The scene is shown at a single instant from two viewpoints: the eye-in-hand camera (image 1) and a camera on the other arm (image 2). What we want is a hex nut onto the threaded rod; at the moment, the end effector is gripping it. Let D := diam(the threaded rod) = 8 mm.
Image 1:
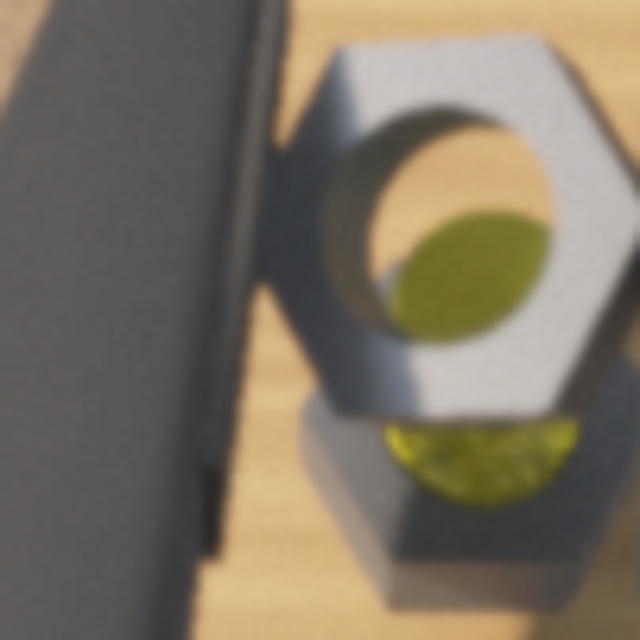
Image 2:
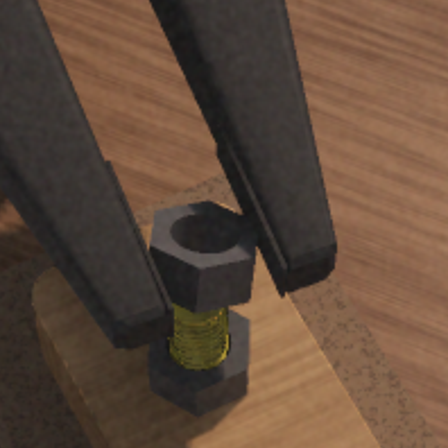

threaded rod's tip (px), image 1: (495, 299)

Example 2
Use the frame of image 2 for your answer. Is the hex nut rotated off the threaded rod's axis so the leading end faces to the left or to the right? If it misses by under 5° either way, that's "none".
left

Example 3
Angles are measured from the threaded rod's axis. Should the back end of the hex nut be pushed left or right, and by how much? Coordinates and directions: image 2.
Left, 9°

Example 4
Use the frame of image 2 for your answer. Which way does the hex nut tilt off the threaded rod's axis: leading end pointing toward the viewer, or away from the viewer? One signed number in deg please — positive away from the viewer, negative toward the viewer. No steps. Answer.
-23

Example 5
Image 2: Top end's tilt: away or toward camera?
away
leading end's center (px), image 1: (484, 245)
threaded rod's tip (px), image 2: (195, 297)
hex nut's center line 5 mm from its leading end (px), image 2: (203, 246)
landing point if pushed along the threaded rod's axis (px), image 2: (201, 297)
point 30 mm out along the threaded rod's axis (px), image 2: (185, 154)
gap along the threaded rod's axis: 4.0 mm
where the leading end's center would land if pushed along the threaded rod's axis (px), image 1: (479, 289)
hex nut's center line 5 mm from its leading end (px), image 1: (450, 230)
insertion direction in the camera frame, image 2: [0.04, 0.39, 0.92]
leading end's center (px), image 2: (199, 280)

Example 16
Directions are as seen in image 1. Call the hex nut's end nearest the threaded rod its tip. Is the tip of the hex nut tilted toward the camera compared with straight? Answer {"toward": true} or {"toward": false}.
{"toward": false}

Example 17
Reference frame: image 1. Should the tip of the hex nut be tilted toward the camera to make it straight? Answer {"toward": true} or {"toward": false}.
{"toward": true}
